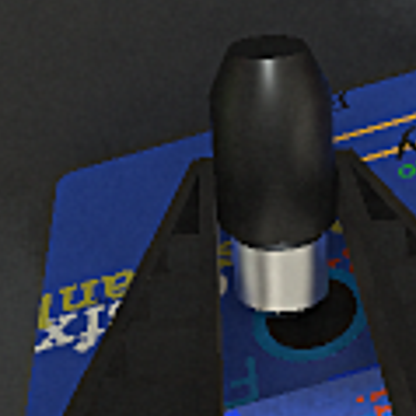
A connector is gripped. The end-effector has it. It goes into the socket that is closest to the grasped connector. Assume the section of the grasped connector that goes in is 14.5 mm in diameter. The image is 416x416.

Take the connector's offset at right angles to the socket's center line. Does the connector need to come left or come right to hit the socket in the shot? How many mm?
Right, 3.6 mm
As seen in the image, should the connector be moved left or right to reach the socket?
Right
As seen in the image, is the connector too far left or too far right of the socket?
Too far left
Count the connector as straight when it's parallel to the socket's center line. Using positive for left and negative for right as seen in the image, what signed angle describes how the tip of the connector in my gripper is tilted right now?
15°
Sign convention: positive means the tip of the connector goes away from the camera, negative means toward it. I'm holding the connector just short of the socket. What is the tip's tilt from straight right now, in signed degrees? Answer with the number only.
-11
